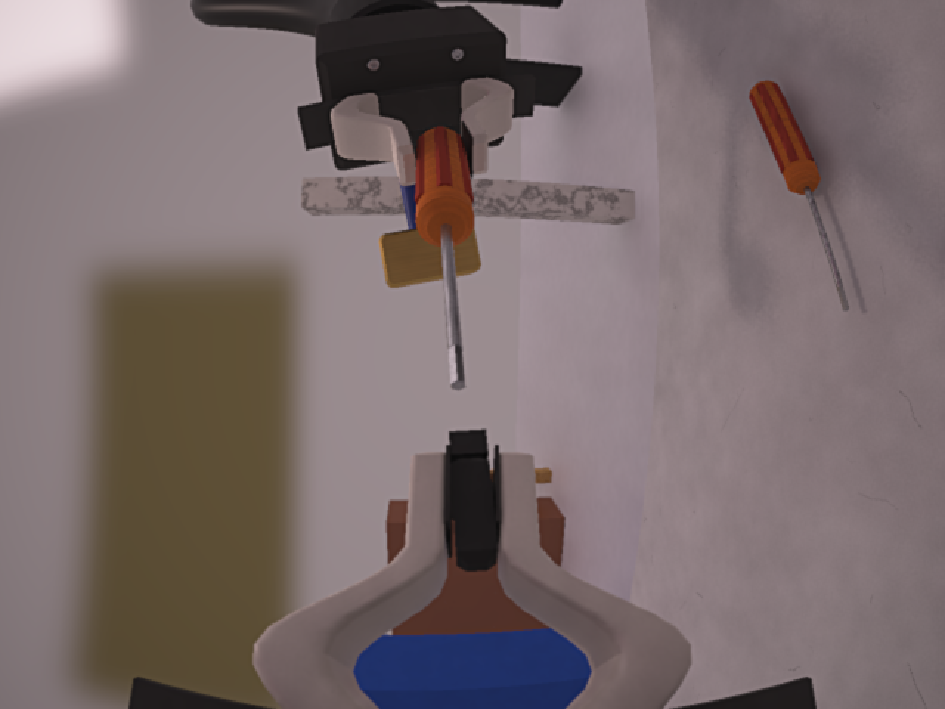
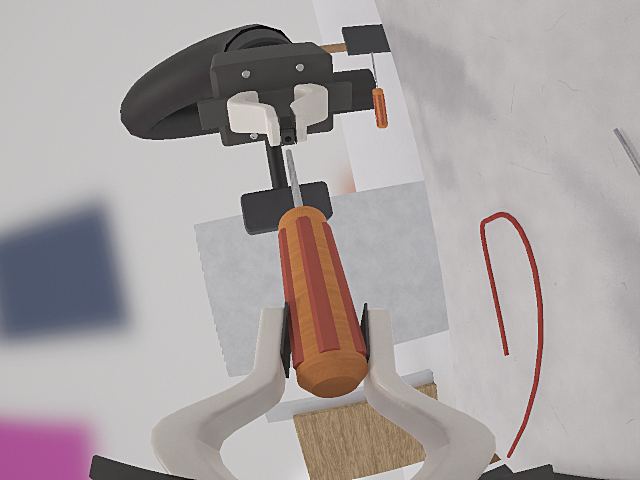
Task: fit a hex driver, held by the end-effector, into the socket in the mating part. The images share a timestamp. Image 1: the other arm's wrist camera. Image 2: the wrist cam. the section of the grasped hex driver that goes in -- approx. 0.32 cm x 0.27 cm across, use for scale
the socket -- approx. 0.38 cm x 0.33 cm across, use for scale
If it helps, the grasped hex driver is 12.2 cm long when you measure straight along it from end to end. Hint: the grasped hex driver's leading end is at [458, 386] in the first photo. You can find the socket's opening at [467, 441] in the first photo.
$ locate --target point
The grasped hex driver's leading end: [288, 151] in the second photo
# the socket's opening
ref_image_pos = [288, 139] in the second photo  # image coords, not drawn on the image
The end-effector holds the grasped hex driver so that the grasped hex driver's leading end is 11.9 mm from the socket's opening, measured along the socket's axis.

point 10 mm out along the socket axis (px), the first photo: [464, 397]
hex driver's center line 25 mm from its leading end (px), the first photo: [451, 303]
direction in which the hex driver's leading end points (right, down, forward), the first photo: [0.08, 0.71, -0.70]
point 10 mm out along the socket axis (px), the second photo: [289, 147]
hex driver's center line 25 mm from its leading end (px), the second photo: [293, 175]
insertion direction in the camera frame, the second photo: [-0.17, -0.66, 0.74]
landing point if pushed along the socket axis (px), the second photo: [286, 141]
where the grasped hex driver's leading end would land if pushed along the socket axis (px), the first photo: [461, 437]
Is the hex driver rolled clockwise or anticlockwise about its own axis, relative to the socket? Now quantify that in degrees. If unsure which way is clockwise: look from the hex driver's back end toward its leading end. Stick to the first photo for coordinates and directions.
Hard to tell from this view: probably between 21 deg clockwise and 16 deg anticlockwise. I'd look again from closer, or from another side.
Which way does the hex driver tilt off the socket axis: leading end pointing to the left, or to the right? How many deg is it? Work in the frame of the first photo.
1 deg right
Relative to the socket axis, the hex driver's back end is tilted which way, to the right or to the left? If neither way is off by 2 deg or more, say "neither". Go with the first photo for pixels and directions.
neither
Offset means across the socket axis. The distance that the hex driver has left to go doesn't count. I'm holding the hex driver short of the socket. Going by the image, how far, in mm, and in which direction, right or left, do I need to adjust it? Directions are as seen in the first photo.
1 mm, right
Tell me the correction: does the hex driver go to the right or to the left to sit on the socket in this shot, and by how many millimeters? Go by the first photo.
To the right, 1 millimeter
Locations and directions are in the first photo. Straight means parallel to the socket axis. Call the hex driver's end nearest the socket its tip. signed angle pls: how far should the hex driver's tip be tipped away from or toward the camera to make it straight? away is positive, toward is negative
+2°
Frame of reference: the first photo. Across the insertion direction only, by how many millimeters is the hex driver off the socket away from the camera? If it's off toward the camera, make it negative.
-1 mm
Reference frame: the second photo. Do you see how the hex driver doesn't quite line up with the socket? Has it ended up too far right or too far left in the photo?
It's ended up too far left.
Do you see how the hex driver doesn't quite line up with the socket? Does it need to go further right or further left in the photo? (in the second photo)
It needs to go further right.
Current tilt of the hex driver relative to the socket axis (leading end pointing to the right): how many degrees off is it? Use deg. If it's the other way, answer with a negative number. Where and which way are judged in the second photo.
0
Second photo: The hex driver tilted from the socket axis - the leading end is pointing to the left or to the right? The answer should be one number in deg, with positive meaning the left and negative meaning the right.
0
